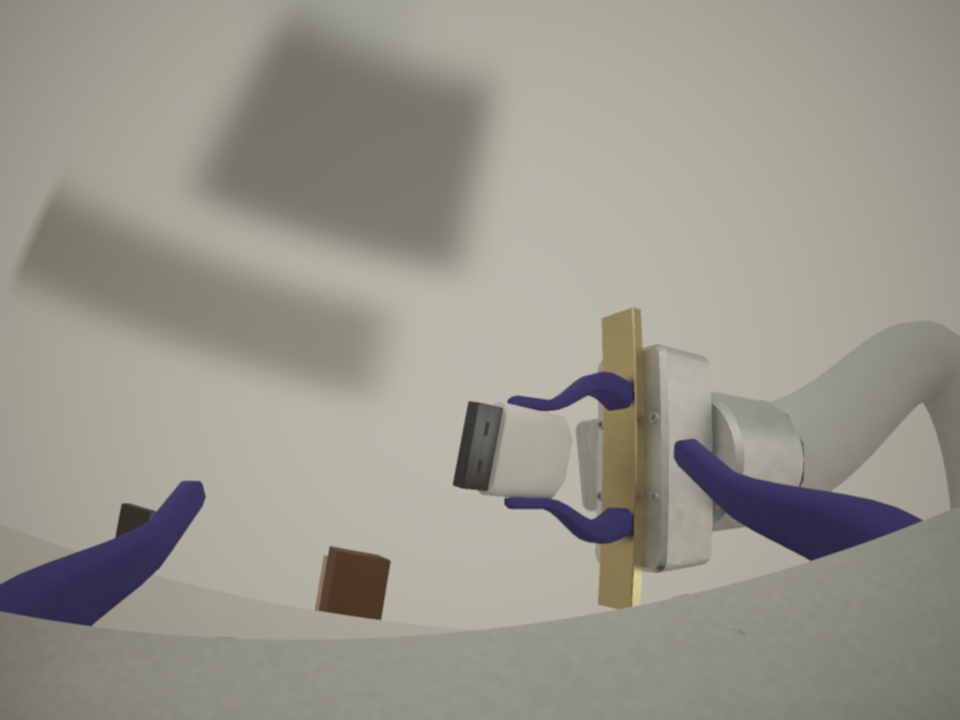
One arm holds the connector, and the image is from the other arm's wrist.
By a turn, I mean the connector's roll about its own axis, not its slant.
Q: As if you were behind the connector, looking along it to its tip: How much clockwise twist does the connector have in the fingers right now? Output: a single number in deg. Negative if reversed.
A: -10

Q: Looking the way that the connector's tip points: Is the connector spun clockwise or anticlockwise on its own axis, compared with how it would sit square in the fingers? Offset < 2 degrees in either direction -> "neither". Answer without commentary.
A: Anticlockwise
